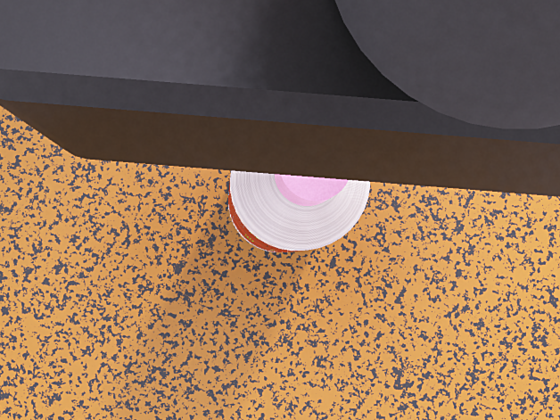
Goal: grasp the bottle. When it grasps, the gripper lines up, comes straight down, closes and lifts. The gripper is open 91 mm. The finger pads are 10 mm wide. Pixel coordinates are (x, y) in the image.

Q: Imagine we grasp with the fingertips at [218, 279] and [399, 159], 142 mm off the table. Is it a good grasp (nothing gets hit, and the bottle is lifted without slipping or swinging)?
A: No.
